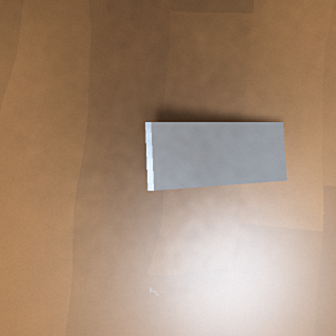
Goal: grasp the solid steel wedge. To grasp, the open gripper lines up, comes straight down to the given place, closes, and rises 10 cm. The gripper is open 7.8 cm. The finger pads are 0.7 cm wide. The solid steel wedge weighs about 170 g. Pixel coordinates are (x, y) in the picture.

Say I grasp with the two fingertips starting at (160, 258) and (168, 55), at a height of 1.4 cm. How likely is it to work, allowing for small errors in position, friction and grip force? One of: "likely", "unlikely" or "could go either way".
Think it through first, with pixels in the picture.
Way in: clear.
The fingers overlap it by 1.6 cm from their tips.
Width at the pads: 2.4 cm
Once gripped, the pads press on it head-on.
Weight: about 170 g
Center of mass: (202, 155), 1.5 cm horizontally from the middle of where it's gripped
The pads can hold that.
Answer: likely
